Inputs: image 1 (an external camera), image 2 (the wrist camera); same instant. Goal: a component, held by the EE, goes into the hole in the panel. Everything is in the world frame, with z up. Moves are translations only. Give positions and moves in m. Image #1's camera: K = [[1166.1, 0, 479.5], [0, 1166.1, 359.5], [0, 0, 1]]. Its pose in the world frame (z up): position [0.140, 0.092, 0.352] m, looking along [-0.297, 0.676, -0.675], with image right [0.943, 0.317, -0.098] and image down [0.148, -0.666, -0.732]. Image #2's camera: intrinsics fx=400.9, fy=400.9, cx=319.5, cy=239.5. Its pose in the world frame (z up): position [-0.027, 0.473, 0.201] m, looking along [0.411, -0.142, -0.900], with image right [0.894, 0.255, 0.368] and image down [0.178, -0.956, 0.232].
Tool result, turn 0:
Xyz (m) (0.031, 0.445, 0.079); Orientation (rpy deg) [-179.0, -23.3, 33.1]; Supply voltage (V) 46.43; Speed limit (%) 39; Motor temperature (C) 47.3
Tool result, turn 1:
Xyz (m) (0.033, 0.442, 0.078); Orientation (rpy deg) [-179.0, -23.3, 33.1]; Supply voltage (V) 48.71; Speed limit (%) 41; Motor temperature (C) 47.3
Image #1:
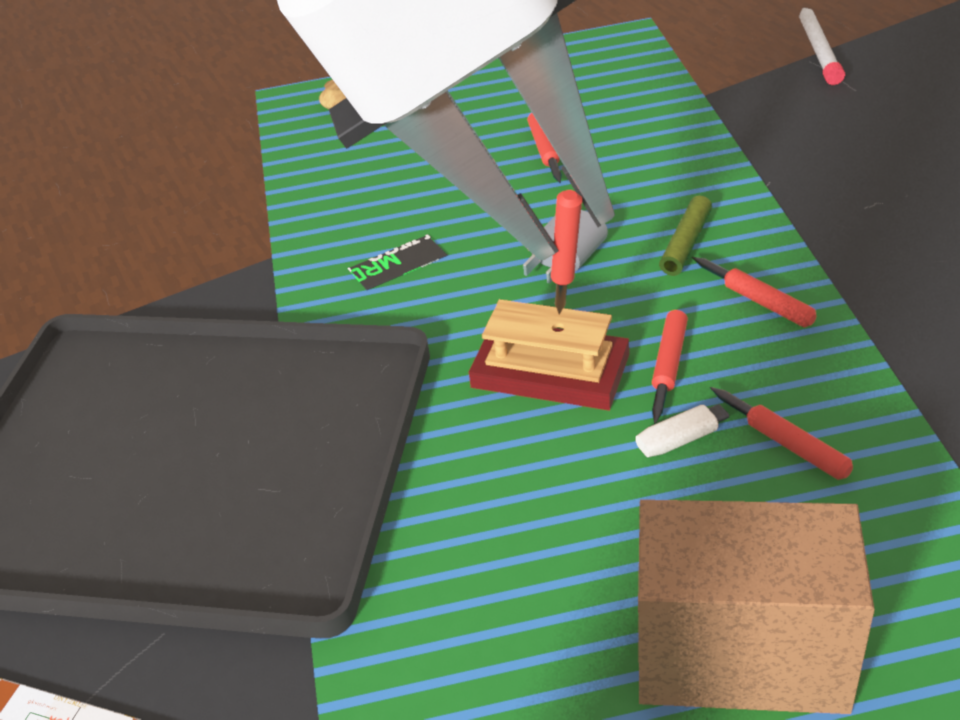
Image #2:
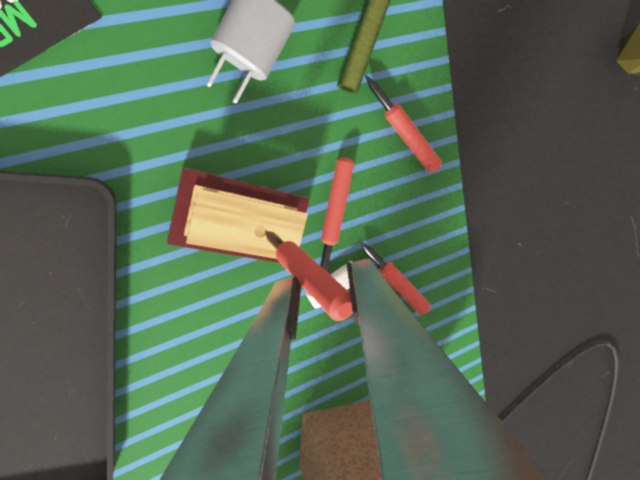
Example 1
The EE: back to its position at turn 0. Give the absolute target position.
(0.031, 0.445, 0.079)

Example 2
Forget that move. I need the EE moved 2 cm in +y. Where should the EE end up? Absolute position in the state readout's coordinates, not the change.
(0.033, 0.462, 0.078)

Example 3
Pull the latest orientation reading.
[-179.0, -23.3, 33.1]
